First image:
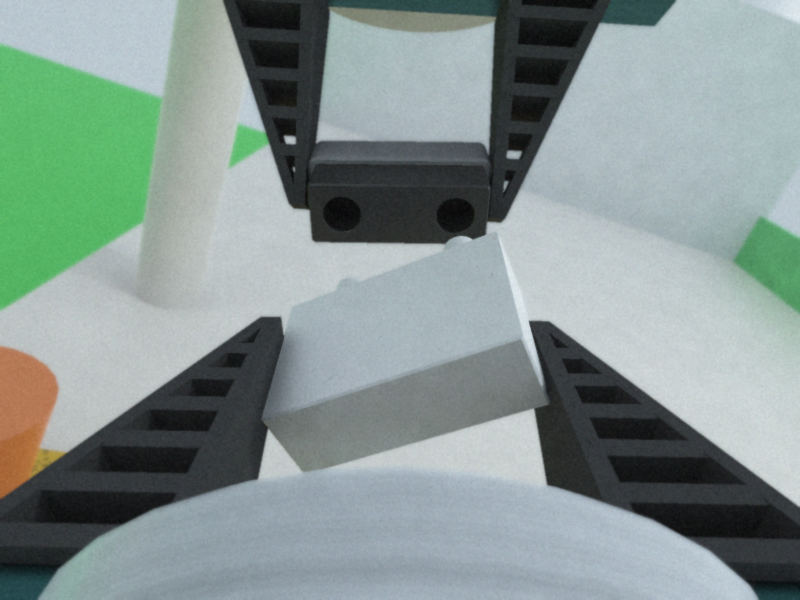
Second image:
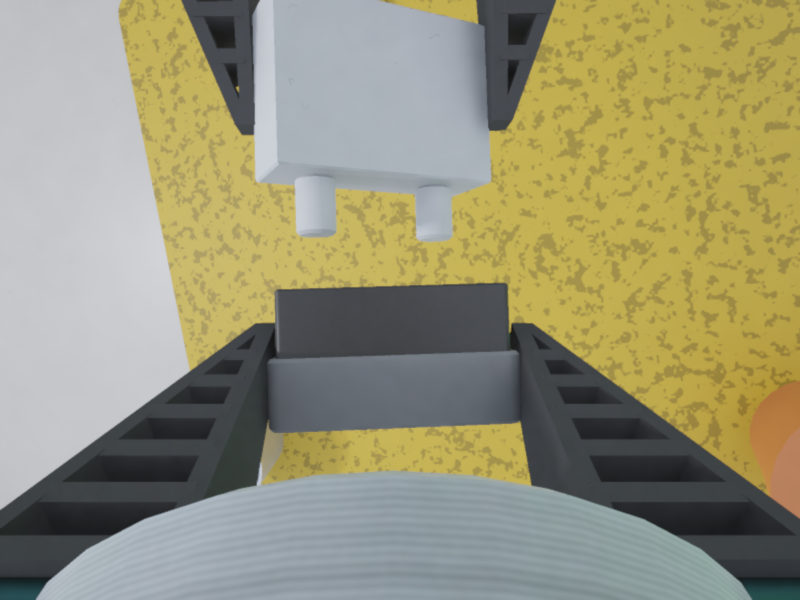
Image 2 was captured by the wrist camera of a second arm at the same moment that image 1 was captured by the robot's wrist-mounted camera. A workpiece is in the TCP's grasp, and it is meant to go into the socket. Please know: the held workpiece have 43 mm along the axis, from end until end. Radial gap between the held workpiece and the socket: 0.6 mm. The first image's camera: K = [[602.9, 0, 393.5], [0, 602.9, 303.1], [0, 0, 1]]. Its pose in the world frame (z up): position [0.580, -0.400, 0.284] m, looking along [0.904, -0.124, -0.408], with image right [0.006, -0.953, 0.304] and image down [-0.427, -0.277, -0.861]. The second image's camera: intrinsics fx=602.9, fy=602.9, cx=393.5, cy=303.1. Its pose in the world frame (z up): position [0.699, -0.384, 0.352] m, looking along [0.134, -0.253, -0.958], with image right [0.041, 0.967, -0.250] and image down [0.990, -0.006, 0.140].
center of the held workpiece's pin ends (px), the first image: [405, 270]
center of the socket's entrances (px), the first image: [398, 215]
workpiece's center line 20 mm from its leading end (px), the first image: [404, 325]
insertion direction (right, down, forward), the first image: [0.02, -0.57, 0.82]
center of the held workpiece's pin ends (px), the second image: [378, 237]
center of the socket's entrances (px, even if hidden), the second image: [390, 288]
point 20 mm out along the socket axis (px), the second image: [387, 179]
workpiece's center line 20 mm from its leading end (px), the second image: [375, 136]
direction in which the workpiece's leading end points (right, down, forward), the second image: [0.03, 1.00, -0.03]
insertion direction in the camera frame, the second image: [0.03, 1.00, -0.03]
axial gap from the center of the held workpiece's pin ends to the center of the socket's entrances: 10.4 mm
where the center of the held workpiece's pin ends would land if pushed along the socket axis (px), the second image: [380, 290]
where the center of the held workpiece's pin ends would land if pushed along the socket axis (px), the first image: [405, 246]

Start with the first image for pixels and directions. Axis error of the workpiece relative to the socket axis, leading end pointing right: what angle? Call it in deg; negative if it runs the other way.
0

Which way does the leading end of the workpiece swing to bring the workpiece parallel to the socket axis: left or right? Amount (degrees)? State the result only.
0°

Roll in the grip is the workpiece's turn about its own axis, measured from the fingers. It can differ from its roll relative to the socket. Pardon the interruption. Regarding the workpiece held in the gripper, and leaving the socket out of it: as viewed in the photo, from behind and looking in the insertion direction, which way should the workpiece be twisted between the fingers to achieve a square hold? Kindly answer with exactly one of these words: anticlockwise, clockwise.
clockwise

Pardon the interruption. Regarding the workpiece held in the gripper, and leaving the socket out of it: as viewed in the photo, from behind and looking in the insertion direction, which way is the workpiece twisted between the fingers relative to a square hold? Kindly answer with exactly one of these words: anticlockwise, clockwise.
anticlockwise

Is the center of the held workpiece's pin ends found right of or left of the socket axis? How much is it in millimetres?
right, 1.8 mm

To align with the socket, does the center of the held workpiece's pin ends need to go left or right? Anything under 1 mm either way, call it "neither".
left

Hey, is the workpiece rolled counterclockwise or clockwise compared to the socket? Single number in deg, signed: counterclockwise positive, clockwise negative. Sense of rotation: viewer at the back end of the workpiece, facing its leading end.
+24

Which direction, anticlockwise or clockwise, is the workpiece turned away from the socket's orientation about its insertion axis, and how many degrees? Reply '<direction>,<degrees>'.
anticlockwise,24

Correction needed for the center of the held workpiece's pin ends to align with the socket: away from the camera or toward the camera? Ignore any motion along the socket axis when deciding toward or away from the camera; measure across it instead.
toward

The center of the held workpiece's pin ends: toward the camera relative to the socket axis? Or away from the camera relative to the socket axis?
away
